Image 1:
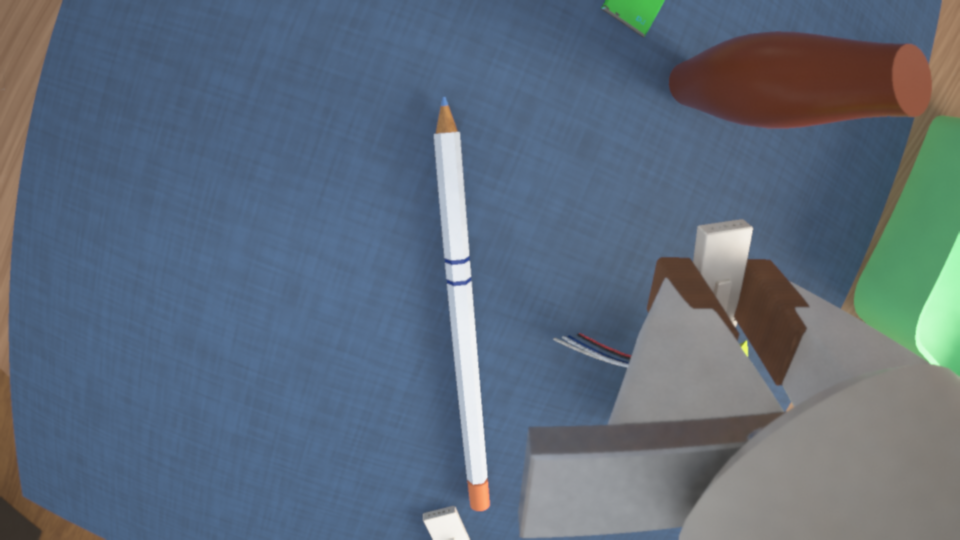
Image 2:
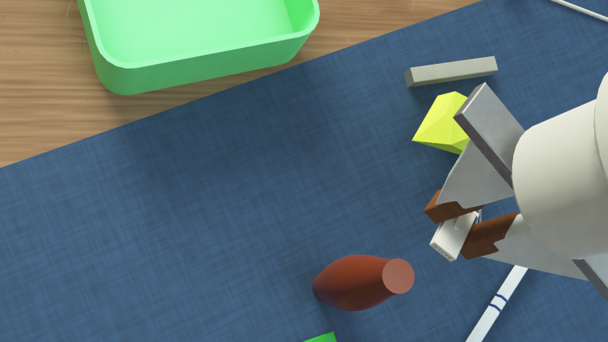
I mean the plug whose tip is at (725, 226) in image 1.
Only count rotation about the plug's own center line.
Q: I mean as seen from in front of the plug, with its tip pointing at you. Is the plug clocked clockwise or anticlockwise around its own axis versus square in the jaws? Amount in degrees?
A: Anticlockwise, 8°
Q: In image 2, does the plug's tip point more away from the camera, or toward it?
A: Toward
